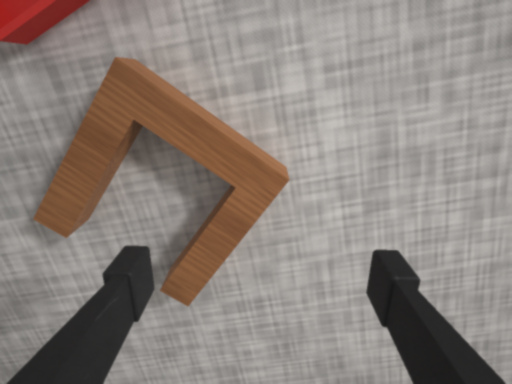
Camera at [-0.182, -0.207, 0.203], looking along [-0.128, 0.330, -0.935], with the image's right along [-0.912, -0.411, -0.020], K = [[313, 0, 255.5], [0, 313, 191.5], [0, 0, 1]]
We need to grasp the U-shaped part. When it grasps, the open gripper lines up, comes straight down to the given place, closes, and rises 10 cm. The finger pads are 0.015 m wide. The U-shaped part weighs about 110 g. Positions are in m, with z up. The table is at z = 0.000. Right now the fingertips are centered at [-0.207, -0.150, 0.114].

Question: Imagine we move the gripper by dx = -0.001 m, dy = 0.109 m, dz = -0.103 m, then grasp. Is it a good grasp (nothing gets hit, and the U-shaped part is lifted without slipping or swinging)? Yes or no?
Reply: No

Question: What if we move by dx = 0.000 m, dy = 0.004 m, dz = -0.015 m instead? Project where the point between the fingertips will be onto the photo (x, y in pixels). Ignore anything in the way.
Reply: [255, 255]

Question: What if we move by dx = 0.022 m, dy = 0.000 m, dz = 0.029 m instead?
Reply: [175, 308]
